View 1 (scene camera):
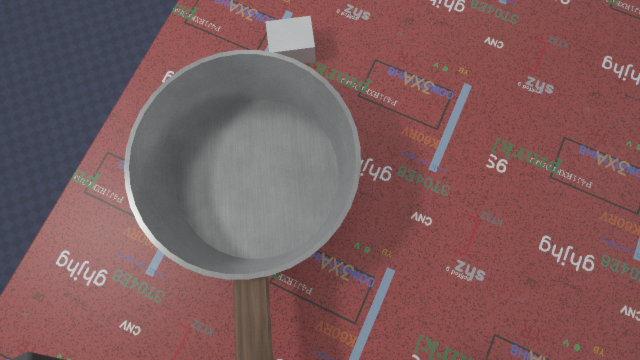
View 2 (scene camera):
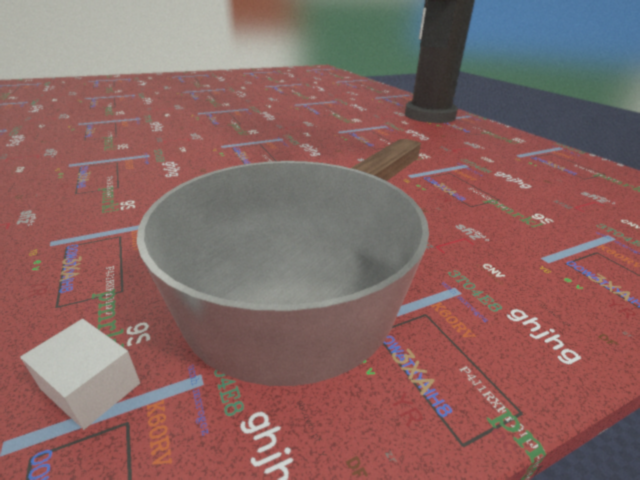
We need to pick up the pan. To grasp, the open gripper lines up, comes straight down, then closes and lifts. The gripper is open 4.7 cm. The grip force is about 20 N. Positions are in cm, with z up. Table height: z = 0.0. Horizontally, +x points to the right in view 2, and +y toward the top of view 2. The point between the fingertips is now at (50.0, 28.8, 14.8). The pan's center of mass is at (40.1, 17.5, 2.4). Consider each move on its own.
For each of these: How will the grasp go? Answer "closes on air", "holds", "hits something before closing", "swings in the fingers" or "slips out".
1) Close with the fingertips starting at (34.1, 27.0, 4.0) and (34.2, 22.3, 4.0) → hits something before closing
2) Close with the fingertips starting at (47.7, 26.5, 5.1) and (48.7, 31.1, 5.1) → hits something before closing
